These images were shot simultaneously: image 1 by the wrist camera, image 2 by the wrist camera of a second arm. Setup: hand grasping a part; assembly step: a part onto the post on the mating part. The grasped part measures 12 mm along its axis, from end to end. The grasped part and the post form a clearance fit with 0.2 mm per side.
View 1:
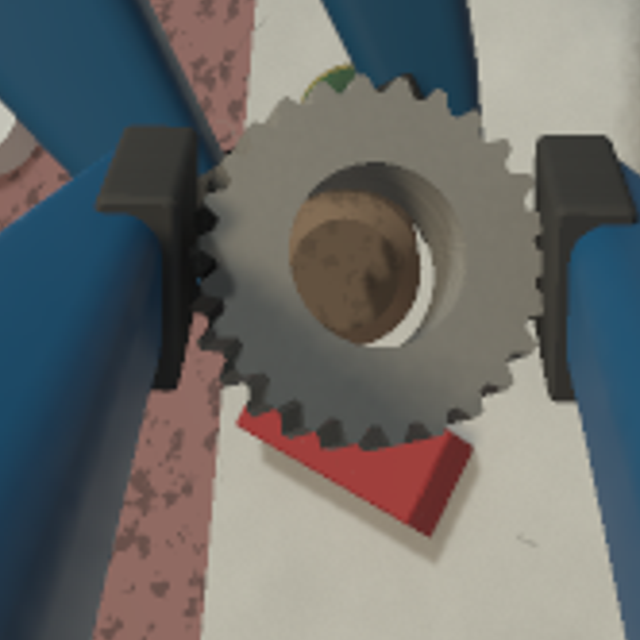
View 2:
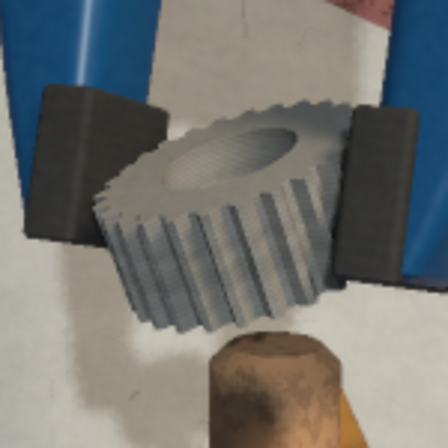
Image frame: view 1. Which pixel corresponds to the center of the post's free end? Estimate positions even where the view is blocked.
(344, 274)

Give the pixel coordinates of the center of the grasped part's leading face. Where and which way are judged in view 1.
(351, 272)

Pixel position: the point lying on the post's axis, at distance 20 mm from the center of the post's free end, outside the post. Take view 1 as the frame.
(341, 321)

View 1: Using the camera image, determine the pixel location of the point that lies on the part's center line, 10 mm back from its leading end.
(374, 256)

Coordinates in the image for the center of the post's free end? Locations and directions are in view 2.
(275, 343)

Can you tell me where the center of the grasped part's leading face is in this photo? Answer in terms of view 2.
(263, 261)

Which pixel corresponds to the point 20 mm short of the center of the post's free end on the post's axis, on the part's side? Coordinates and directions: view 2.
(278, 153)

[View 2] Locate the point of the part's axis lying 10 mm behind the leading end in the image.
(233, 173)

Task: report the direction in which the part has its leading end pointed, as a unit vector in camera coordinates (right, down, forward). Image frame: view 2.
[0.30, 0.89, 0.33]

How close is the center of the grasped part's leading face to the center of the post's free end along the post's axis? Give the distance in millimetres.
9.0 mm

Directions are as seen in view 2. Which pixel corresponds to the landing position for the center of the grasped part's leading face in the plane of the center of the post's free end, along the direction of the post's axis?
(262, 347)

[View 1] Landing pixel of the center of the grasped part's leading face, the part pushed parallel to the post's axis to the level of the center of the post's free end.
(352, 254)

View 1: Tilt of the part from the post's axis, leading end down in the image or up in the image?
Down

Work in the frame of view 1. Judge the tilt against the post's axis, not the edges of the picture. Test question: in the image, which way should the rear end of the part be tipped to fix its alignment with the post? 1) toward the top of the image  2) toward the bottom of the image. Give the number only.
2

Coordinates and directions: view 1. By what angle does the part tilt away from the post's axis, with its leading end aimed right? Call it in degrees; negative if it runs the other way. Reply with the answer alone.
-11

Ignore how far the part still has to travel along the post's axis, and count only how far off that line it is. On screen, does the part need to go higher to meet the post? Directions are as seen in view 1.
No

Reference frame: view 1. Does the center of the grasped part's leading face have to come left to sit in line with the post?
Yes

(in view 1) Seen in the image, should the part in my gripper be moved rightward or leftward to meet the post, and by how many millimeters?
Leftward, 0.7 mm

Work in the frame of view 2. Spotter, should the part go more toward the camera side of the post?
No

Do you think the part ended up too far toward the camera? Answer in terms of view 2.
Yes
